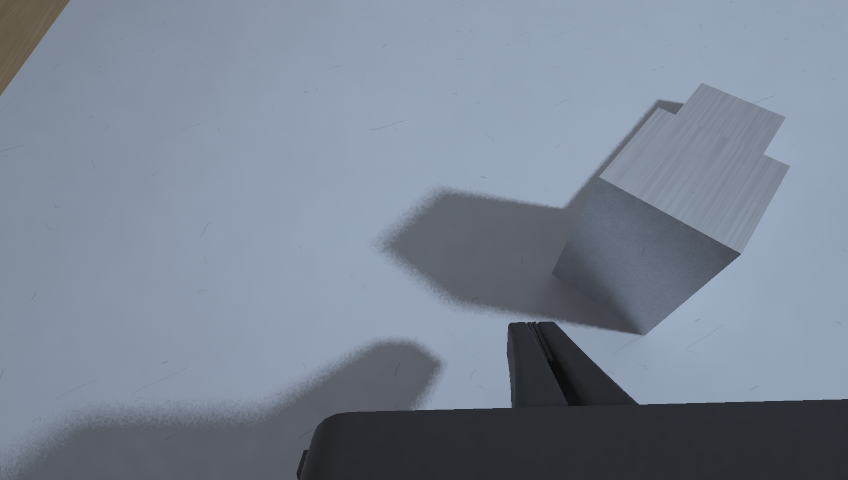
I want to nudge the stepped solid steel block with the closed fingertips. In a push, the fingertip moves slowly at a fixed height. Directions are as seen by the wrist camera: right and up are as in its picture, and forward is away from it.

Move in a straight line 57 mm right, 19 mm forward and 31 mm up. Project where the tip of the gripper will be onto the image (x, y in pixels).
[682, 233]

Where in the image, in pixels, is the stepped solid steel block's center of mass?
[669, 201]

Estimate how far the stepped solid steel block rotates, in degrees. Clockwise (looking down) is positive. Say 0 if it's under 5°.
-11

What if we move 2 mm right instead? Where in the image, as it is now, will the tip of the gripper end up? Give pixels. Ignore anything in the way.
[537, 338]

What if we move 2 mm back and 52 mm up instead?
[532, 161]

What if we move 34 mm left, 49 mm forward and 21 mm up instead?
[417, 258]
